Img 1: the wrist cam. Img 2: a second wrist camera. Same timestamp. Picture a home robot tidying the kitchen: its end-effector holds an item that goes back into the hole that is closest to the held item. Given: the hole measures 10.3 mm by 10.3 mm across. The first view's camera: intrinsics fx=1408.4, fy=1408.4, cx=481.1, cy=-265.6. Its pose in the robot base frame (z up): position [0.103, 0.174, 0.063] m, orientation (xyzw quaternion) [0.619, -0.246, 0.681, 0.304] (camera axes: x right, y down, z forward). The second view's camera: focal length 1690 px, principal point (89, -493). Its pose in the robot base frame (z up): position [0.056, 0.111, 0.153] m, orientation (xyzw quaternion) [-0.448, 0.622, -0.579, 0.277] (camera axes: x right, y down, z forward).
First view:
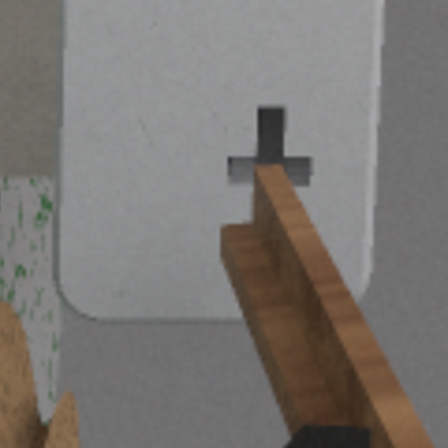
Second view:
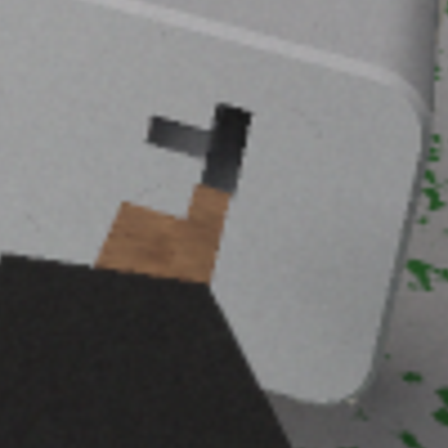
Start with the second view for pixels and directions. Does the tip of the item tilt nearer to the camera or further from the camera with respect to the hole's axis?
further
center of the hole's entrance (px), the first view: (270, 145)
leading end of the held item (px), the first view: (264, 205)
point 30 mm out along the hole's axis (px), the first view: (258, 260)
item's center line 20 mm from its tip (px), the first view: (307, 295)
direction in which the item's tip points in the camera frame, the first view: [-0.36, -0.13, 0.92]
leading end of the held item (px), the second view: (169, 229)
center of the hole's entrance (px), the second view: (195, 142)
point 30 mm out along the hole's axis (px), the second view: (140, 312)
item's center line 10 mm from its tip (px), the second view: (158, 263)
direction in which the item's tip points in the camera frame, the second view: [0.15, 0.11, 0.98]
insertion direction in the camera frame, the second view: [0.22, -0.14, 0.97]
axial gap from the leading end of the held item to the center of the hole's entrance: 16.6 mm
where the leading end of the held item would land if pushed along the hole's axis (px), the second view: (197, 143)
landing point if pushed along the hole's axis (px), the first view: (270, 147)
